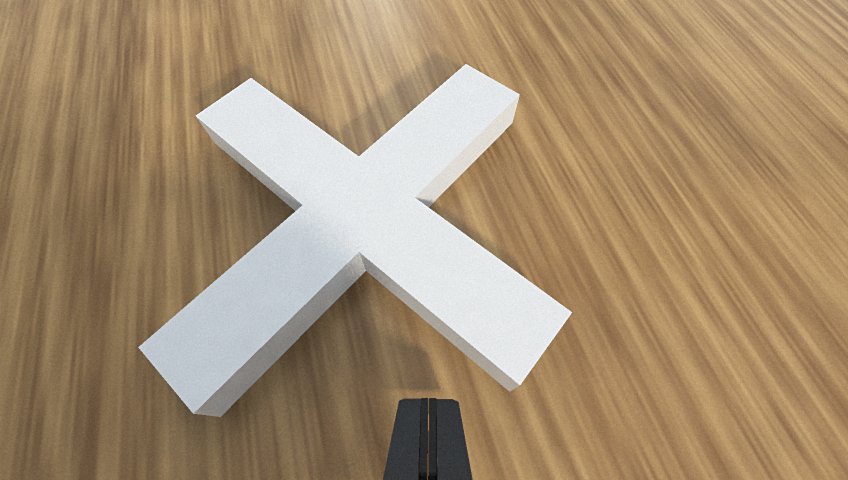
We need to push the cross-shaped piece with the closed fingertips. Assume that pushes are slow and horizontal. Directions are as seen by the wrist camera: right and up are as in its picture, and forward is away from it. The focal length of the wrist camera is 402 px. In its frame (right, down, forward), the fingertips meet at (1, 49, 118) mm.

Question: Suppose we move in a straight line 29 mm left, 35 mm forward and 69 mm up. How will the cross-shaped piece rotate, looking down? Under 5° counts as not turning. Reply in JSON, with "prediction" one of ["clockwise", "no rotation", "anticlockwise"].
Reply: {"prediction": "no rotation"}

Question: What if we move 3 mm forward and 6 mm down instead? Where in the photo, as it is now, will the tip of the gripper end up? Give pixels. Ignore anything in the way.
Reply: (428, 421)

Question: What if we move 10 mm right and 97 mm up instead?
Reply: (461, 76)

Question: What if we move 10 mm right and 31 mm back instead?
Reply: (474, 465)

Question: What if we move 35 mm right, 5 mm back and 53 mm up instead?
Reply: (555, 225)

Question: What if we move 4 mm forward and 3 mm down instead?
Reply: (428, 411)

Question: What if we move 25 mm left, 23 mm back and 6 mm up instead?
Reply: (324, 419)
